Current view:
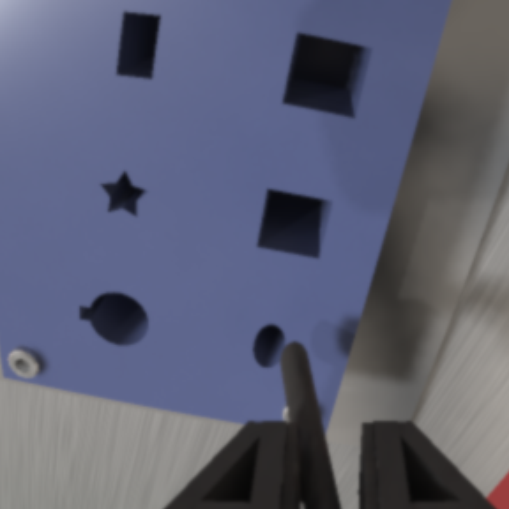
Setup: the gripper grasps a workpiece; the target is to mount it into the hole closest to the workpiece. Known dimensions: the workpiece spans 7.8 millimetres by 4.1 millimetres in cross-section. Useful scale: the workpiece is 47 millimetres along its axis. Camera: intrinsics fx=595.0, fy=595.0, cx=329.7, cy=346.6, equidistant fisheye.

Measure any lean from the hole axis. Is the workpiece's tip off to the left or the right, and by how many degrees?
The left, 9°

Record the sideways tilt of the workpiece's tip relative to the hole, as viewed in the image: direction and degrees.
Left, 9°

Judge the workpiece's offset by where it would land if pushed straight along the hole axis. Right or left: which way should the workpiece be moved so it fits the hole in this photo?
left

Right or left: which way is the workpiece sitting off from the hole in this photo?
right

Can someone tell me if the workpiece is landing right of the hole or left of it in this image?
It's landing right of it.

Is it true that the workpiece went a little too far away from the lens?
No

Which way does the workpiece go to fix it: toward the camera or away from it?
Away from the camera, 4.7 mm.

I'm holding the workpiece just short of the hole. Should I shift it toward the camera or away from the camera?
I should shift it away from the camera.

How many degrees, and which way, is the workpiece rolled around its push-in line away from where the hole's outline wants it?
12° counterclockwise.
